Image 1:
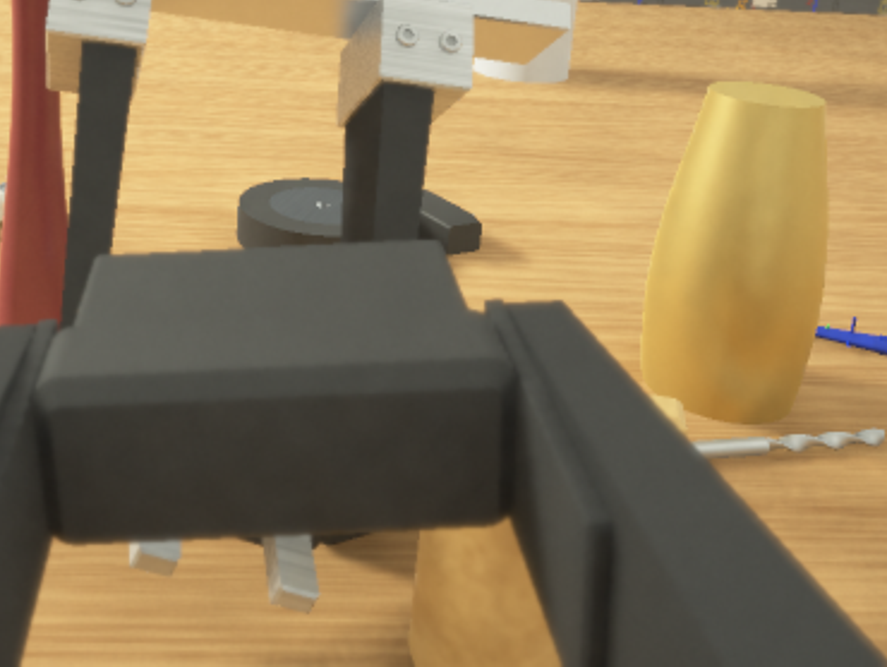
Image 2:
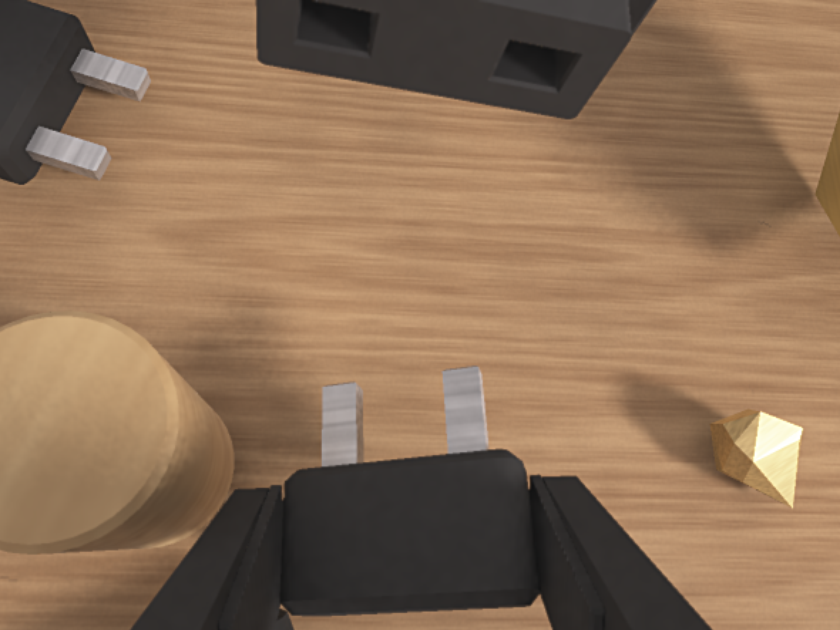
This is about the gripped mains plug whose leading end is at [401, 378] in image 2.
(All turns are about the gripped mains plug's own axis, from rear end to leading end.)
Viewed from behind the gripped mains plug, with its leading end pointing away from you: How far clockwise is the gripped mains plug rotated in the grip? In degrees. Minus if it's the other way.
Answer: -14
